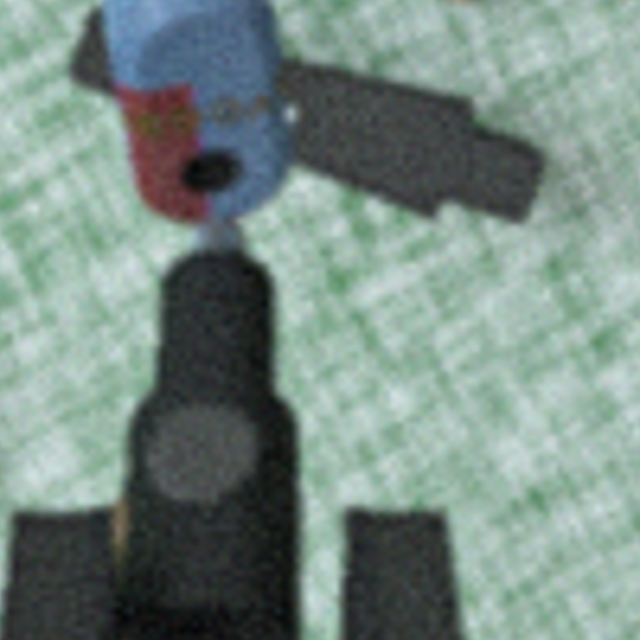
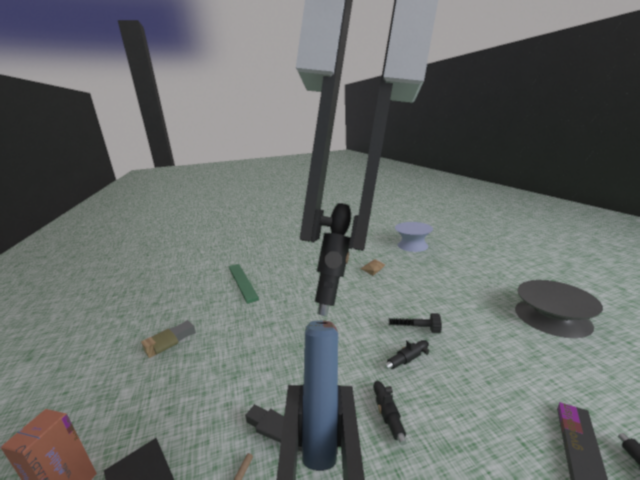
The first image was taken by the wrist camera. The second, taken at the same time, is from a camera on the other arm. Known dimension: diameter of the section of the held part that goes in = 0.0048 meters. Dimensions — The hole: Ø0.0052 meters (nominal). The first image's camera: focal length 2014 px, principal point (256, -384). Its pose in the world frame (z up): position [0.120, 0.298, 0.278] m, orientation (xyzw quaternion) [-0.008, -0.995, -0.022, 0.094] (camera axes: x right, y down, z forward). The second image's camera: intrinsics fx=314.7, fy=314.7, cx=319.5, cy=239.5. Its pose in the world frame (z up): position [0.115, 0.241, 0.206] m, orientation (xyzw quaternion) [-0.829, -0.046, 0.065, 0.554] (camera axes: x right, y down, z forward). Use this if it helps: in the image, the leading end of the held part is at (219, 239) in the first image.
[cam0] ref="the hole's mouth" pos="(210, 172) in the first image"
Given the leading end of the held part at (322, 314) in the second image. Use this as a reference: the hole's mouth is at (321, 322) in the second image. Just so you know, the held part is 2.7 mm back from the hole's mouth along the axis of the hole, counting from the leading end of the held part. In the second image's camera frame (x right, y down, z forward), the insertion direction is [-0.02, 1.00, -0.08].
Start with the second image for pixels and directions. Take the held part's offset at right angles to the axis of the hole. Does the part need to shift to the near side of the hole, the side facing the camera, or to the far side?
near

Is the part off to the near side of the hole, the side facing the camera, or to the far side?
far

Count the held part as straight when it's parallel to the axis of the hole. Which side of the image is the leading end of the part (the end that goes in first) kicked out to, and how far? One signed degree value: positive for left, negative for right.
10°

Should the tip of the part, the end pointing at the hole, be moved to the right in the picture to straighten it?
Yes
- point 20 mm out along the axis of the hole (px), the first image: (254, 380)
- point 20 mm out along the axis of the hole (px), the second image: (322, 275)
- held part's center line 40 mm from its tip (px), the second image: (339, 225)
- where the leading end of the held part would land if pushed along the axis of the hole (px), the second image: (322, 321)
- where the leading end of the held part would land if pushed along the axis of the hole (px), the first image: (214, 213)
